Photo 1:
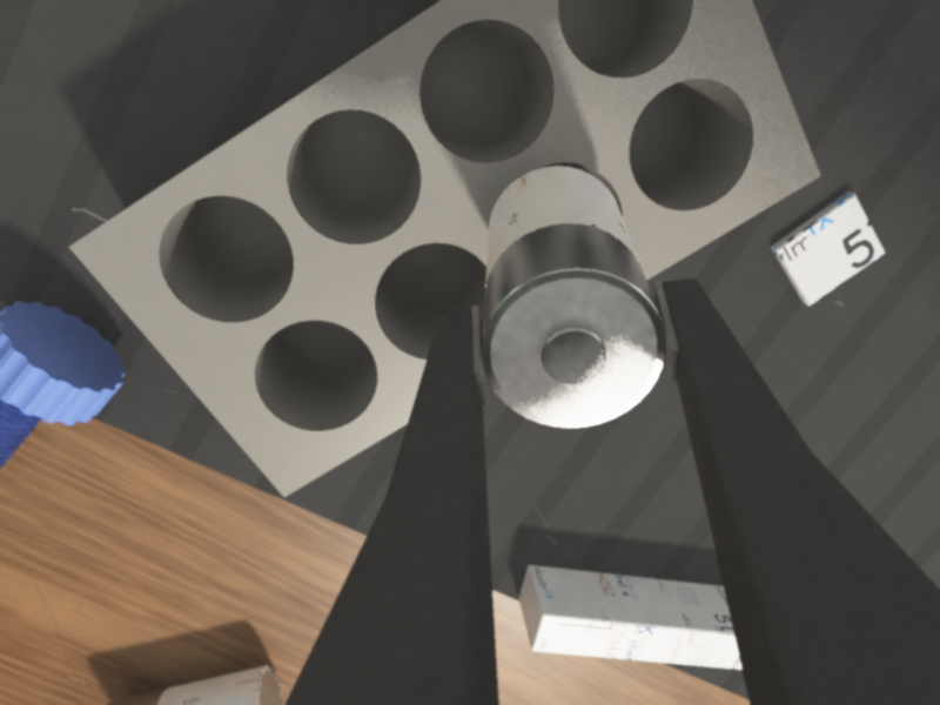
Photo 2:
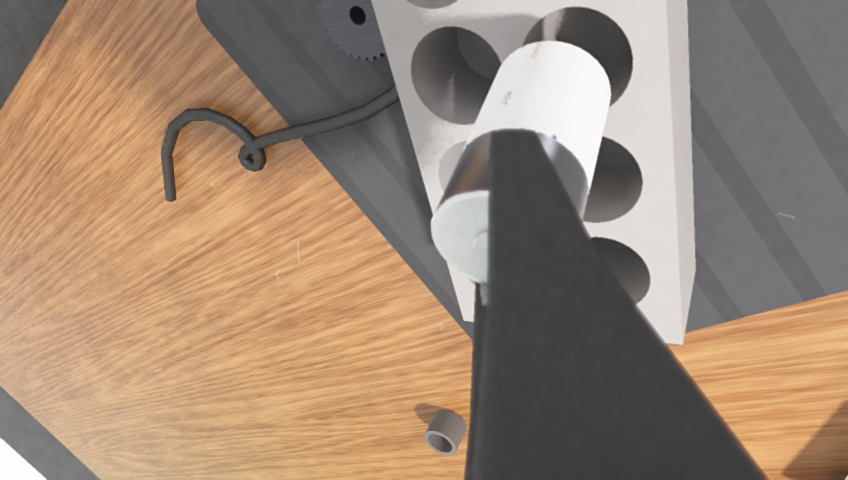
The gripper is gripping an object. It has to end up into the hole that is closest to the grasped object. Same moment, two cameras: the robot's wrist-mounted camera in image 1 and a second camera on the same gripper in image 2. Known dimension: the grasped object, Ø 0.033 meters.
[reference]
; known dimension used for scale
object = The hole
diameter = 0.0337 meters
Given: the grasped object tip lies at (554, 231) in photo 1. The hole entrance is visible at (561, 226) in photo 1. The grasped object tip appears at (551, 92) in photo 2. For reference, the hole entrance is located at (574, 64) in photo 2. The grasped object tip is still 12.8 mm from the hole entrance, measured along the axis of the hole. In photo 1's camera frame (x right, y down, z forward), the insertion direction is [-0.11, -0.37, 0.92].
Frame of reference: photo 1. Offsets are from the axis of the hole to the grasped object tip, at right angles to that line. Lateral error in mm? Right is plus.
-4.8 mm
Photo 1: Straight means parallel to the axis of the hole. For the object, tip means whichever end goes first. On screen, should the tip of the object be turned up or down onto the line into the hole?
down
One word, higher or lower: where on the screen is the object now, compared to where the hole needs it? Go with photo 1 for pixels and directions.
higher
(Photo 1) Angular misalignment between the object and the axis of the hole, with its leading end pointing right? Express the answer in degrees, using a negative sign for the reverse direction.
8.9
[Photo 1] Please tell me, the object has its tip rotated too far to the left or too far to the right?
Too far to the right.
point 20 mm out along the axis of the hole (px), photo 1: (580, 244)
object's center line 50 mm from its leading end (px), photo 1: (568, 325)
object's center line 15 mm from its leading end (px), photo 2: (540, 123)
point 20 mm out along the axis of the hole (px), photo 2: (556, 90)
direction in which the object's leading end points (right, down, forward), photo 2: [0.32, -0.72, 0.61]
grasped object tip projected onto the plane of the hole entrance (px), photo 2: (562, 76)
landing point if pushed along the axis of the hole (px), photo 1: (544, 220)
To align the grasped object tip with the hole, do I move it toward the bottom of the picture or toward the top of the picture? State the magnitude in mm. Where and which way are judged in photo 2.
up, 4.2 mm
